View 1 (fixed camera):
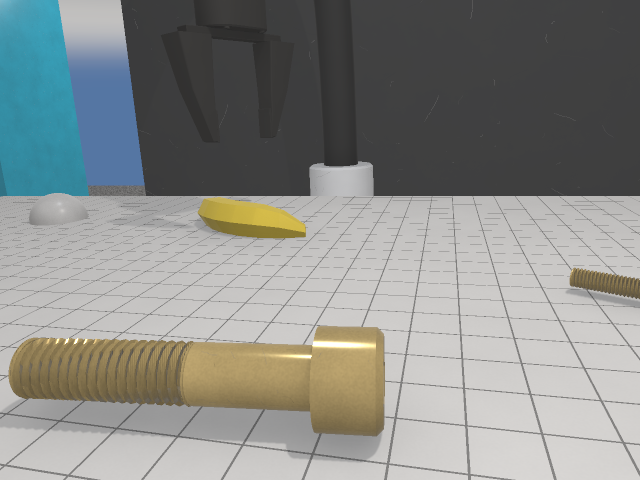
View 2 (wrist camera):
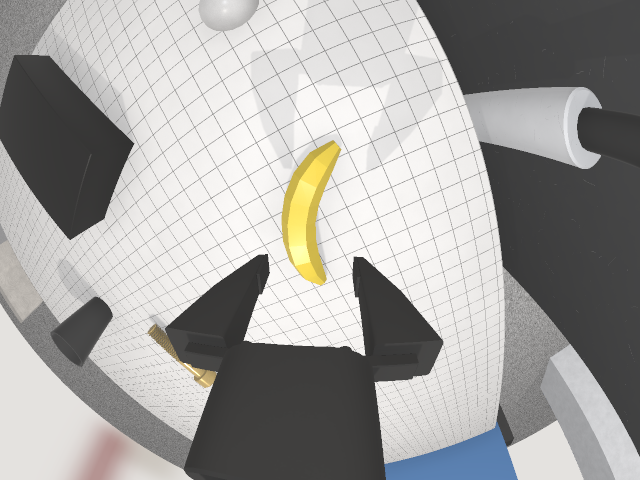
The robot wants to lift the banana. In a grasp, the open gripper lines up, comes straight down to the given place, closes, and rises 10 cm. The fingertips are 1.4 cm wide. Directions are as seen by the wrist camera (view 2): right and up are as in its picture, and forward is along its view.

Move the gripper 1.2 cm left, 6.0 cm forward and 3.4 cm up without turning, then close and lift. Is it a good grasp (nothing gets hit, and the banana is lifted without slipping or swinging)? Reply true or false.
true

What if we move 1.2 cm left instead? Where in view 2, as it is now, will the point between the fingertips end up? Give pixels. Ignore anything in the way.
(292, 264)

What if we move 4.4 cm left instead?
(242, 264)

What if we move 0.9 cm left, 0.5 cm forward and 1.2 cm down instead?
(296, 282)

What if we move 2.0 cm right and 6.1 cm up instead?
(341, 168)
